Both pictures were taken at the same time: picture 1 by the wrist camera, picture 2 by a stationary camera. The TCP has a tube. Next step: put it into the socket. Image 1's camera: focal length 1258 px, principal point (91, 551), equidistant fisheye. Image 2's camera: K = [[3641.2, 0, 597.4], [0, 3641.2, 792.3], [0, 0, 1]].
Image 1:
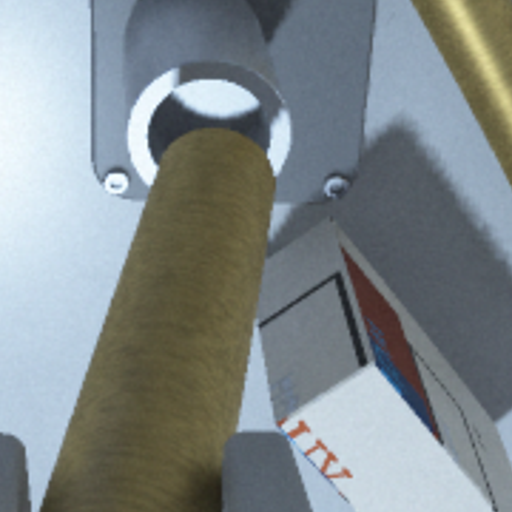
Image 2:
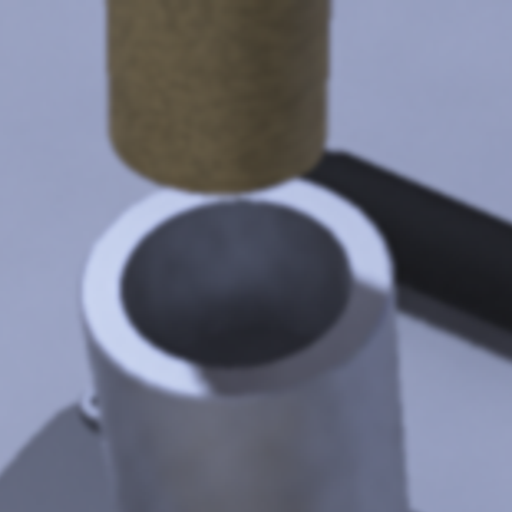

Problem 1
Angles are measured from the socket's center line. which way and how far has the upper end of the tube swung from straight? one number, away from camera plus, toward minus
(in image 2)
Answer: +8.1°
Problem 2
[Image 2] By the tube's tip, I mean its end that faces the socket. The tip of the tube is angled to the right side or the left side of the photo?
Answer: It is angled to the left side.
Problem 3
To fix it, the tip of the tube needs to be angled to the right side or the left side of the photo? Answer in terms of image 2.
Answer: It needs to be angled to the right side.
